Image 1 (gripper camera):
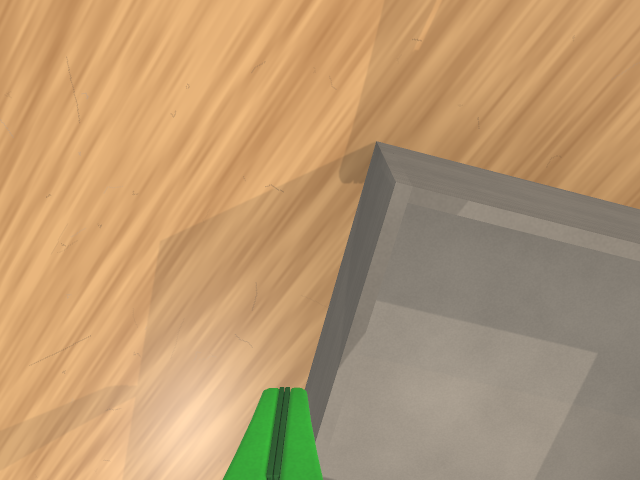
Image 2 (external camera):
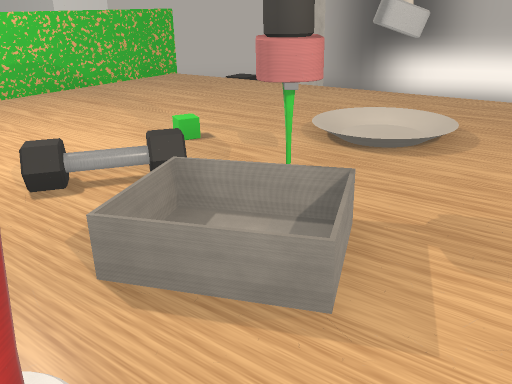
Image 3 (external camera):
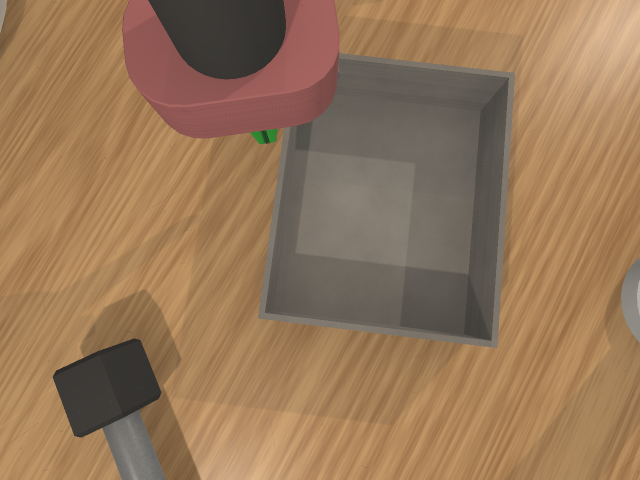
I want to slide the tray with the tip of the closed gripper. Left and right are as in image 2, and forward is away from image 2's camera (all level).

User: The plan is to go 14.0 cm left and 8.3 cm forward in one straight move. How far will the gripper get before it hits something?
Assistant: All the way
